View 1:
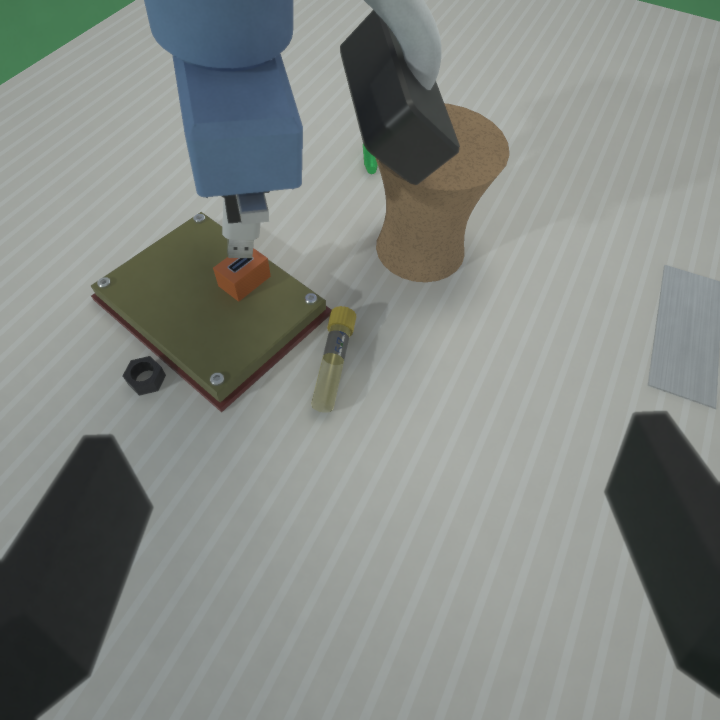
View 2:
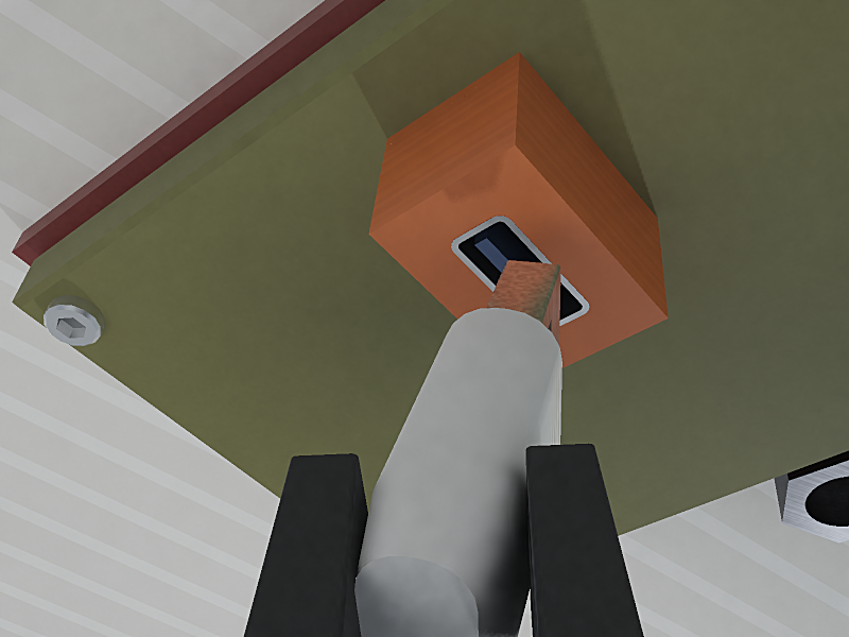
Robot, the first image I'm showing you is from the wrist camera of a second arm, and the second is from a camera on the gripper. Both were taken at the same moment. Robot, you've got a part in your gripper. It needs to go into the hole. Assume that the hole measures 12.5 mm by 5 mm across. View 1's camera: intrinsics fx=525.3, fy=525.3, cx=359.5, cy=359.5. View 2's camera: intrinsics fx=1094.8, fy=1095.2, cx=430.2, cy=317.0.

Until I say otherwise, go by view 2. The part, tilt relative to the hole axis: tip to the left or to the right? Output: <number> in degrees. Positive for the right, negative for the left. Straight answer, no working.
10
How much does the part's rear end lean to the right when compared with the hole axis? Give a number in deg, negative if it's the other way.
-10
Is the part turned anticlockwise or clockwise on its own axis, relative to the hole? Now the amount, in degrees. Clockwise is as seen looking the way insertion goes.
clockwise, 35 degrees
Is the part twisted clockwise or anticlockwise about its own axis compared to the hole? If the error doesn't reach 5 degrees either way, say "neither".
clockwise
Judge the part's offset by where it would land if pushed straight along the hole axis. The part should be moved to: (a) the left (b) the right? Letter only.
a
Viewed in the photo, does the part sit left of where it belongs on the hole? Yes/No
No
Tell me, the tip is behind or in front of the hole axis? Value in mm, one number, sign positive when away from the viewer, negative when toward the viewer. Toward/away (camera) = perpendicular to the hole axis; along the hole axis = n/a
-0.5
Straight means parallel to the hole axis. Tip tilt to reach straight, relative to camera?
13° toward the camera.
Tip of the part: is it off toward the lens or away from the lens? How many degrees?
Away from the lens, 13°
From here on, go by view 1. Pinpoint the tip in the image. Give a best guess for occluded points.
[239, 255]
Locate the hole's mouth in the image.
[240, 262]
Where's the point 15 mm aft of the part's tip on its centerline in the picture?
[241, 229]
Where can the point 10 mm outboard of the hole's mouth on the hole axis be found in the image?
[237, 249]
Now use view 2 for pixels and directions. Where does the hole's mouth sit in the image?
[521, 277]
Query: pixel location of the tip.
[533, 324]
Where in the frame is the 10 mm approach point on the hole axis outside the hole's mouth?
[518, 358]
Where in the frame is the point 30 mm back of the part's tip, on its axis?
[445, 575]
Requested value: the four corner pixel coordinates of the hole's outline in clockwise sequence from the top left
[455, 245], [501, 219], [584, 307], [539, 330]
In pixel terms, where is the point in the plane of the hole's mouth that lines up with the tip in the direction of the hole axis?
[534, 273]
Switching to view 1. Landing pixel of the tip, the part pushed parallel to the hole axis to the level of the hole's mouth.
[241, 264]
